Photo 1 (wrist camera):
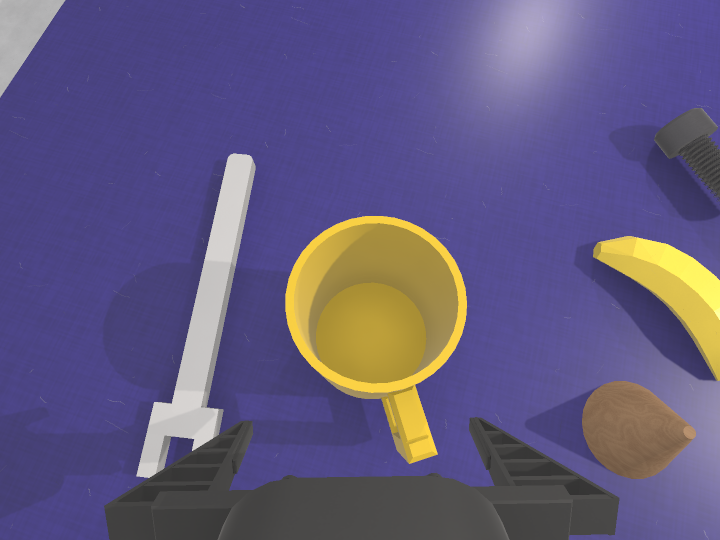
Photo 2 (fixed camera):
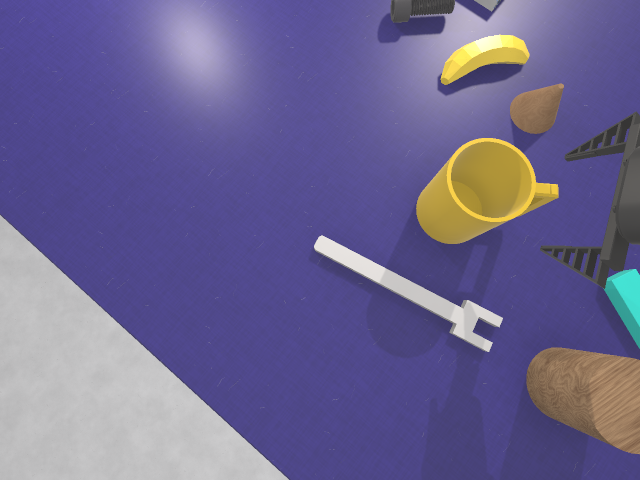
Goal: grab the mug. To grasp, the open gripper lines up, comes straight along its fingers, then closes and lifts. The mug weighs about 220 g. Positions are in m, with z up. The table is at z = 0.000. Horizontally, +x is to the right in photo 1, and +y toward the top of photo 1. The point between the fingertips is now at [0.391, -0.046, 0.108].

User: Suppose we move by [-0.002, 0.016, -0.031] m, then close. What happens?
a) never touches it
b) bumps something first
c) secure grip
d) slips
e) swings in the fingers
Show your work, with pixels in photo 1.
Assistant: Open fingertips: [267, 385] and [445, 383]
Their height above the table: 0.077 m
Way in: clear.
The fingers overlap it by 0.012 m from their tips.
Width at the pads: 0.011 m
Once gripped, the pads press on it head-on.
Weight: about 220 g
Center of mass: [376, 335]
The pads can hold that.
Answer: c

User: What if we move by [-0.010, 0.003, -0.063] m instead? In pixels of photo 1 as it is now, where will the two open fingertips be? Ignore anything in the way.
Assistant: [262, 415] and [418, 412]

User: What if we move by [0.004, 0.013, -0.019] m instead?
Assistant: [276, 390] and [464, 387]
